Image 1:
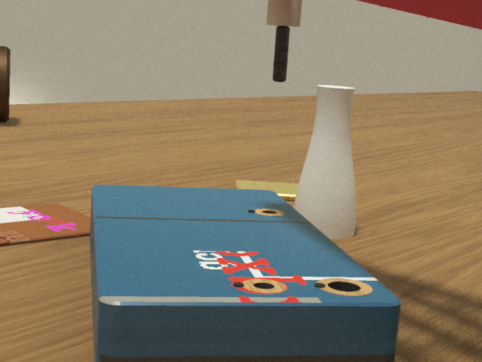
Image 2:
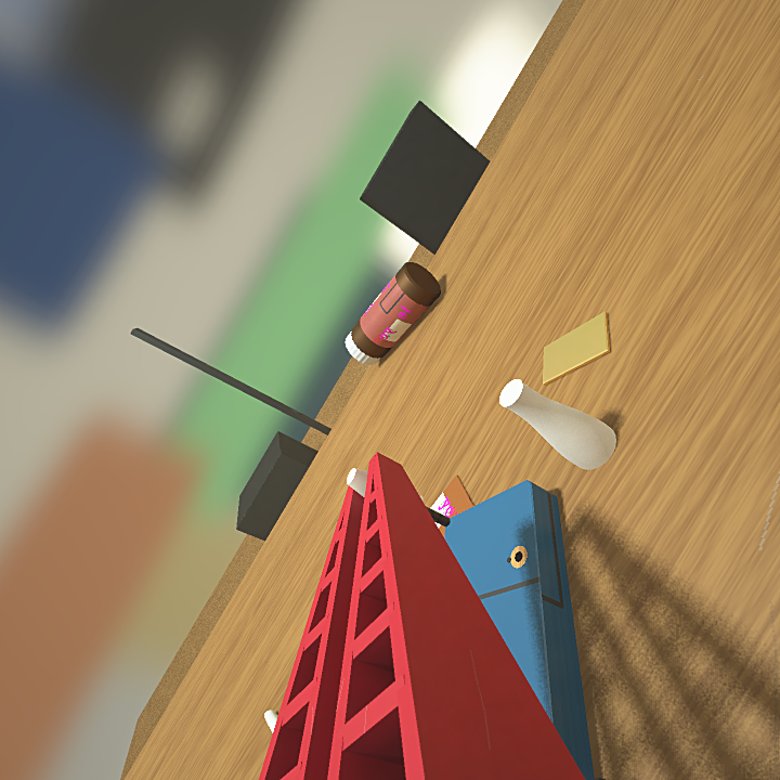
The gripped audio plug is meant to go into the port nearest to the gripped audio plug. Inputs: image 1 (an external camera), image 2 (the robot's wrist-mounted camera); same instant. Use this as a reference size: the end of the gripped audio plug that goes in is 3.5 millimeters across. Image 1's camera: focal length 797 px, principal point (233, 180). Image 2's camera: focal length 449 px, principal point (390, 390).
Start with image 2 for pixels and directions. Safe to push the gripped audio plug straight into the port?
Yes. It's lined up and straight, so slide it straight in.
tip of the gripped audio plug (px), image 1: (279, 81)
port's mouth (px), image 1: (269, 212)
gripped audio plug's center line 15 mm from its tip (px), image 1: (283, 21)
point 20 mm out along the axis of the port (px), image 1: (275, 136)
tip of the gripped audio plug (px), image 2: (448, 522)
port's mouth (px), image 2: (518, 556)
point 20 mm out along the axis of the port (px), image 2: (478, 537)
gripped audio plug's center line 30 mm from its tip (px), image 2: (376, 488)
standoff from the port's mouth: 34.1 mm
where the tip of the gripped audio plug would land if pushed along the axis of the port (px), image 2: (518, 557)
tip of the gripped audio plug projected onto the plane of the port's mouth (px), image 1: (268, 212)
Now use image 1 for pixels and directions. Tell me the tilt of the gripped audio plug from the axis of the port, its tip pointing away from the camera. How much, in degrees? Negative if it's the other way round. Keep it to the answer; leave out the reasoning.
0
